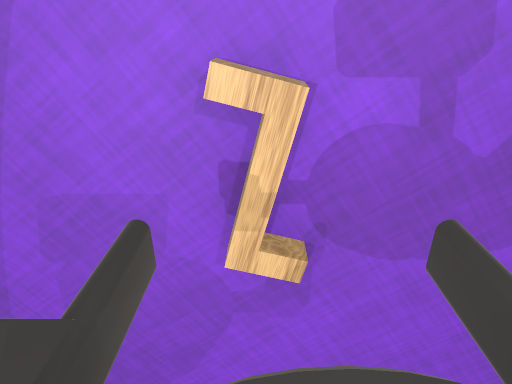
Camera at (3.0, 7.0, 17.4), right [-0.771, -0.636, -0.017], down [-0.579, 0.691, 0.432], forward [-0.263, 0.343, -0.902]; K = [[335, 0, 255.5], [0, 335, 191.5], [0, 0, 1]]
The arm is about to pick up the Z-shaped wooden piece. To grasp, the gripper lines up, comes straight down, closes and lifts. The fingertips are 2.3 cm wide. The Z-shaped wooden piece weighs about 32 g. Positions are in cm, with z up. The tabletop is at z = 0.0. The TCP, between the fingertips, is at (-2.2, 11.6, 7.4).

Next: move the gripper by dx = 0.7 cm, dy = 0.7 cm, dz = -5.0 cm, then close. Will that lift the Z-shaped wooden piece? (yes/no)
no
